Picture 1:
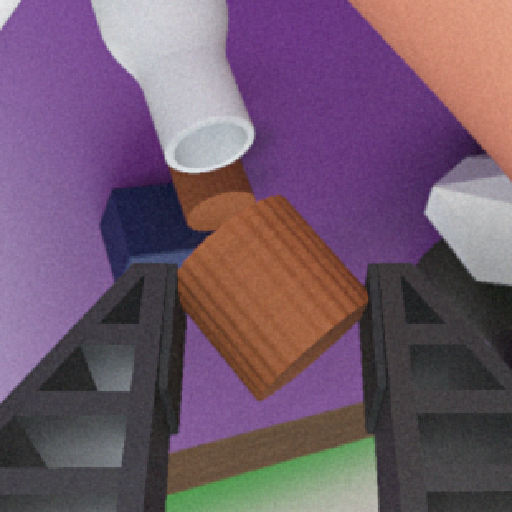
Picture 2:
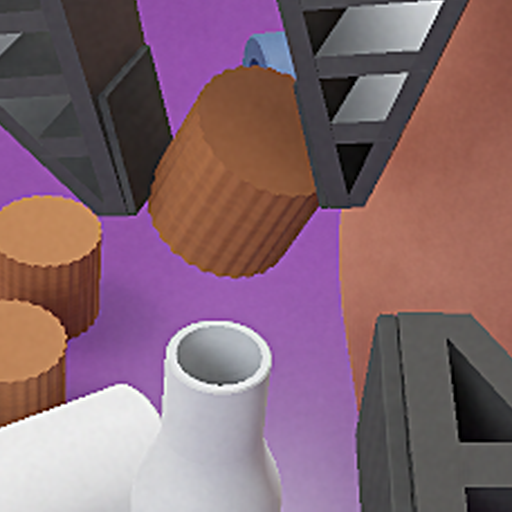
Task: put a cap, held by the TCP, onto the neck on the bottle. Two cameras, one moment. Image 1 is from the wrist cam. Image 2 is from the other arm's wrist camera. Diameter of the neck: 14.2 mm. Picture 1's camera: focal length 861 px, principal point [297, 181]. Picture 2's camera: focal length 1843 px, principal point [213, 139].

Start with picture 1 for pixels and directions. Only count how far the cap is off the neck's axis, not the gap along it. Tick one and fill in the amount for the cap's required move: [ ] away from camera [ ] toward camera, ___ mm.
Away from camera, 5.8 mm
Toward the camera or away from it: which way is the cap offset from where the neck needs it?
Toward
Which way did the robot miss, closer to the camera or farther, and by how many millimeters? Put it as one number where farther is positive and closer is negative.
-5.8 mm
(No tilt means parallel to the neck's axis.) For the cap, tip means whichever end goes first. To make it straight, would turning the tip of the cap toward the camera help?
No
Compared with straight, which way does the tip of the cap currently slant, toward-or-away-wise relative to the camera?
Toward the camera
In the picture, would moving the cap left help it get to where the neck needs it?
No
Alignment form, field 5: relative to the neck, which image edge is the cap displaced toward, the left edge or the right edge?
Left edge
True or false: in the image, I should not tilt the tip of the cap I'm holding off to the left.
True
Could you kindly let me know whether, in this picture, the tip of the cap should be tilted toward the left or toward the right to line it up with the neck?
The tip should be tilted toward the right.
